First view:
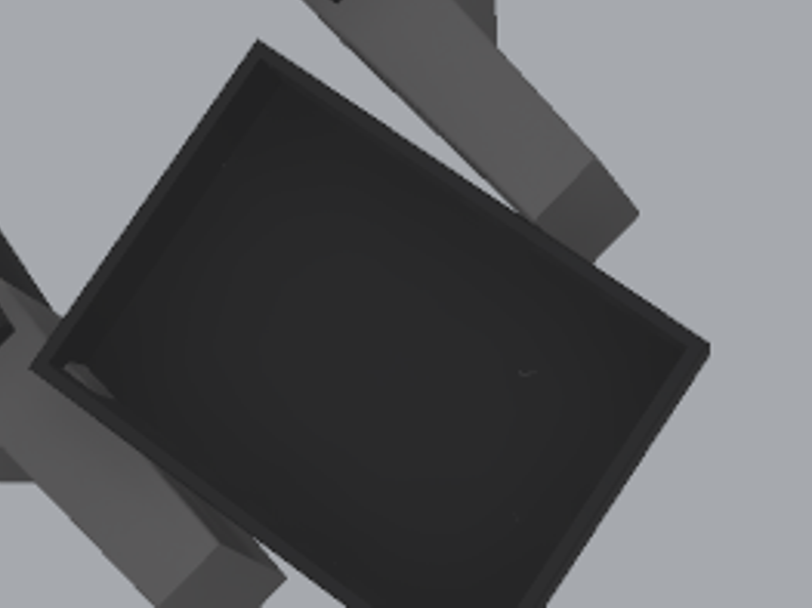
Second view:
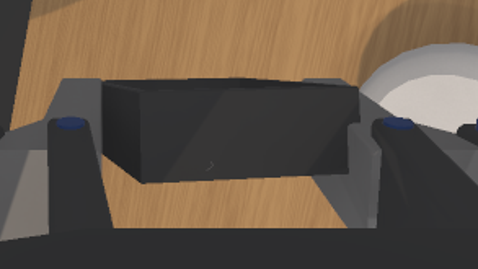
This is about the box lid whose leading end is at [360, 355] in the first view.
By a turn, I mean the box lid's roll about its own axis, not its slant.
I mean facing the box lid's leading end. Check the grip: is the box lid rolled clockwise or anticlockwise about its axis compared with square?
Anticlockwise
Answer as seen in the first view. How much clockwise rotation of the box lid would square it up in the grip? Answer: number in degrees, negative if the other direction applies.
10
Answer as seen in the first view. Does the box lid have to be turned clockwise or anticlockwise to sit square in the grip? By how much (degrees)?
10° clockwise
